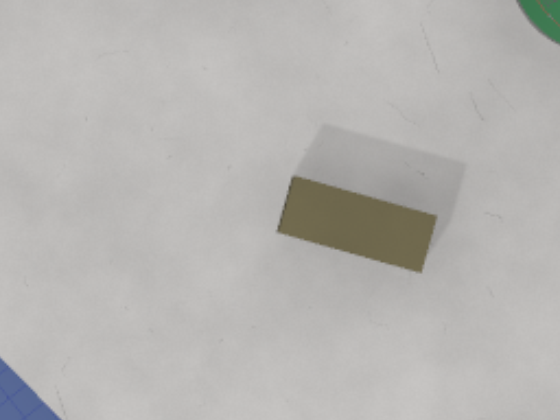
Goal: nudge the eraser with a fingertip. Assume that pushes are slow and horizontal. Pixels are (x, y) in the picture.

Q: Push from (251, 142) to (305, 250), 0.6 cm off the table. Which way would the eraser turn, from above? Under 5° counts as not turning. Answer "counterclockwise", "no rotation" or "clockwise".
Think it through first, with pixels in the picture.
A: In the picture, it goes mostly down.
The center of mass is at (356, 224).
The push's line passes left of the center of mass.
Pushing down, left of the center of mass, turns it counterclockwise.
Answer: counterclockwise
